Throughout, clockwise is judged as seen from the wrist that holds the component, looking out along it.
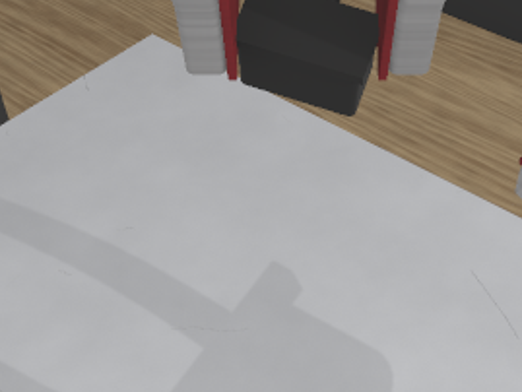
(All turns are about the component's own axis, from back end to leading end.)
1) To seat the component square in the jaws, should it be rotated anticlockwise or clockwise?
anticlockwise

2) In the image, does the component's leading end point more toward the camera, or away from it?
away
